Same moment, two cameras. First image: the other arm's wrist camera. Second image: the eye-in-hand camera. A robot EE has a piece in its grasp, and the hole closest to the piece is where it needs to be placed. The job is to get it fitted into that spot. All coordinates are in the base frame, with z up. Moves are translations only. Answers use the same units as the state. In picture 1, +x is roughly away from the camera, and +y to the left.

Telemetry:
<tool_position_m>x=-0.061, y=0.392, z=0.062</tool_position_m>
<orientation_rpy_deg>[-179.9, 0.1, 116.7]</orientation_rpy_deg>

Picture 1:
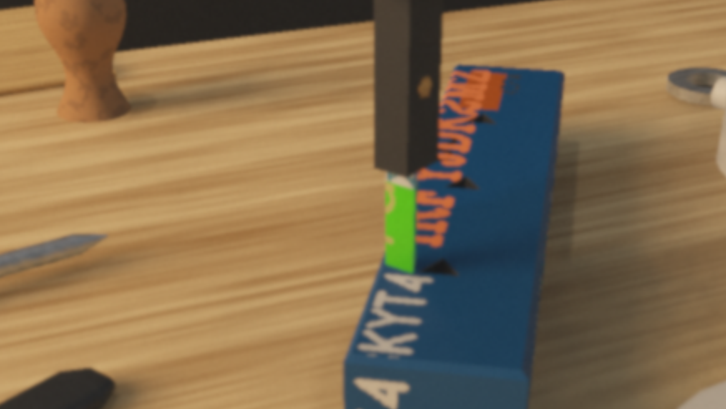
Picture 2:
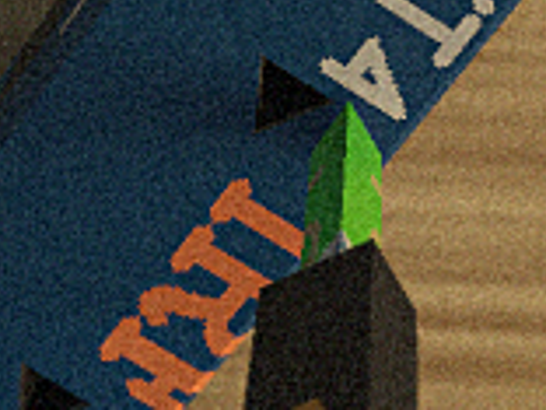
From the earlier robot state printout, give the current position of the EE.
x=-0.061, y=0.392, z=0.062
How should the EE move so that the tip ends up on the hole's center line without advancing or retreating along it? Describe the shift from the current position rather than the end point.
x=0.000, y=-0.005, z=0.000
